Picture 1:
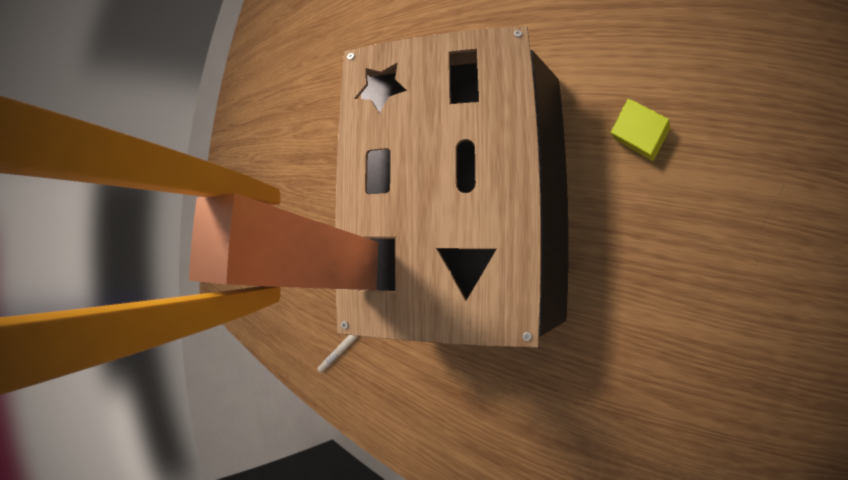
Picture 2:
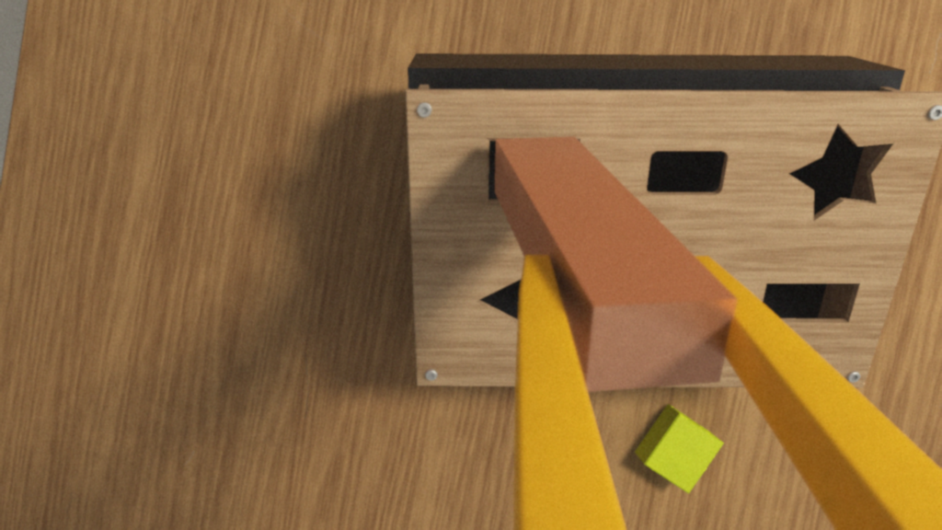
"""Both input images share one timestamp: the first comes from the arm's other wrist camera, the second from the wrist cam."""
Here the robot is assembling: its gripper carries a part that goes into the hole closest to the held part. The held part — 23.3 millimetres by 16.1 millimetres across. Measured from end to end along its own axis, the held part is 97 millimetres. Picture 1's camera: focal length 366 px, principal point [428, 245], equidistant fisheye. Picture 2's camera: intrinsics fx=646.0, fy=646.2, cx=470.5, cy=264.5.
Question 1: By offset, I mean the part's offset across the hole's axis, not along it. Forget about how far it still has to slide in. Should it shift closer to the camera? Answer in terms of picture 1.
Yes
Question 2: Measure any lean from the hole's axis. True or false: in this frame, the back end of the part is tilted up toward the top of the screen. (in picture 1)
True
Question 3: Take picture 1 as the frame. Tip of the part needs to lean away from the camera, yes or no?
No
